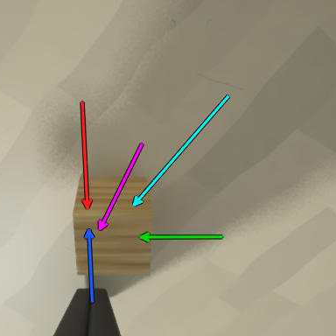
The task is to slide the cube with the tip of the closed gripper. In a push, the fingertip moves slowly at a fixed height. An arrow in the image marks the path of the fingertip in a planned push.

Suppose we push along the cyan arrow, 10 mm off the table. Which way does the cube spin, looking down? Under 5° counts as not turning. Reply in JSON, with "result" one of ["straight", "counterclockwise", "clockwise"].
{"result": "clockwise"}
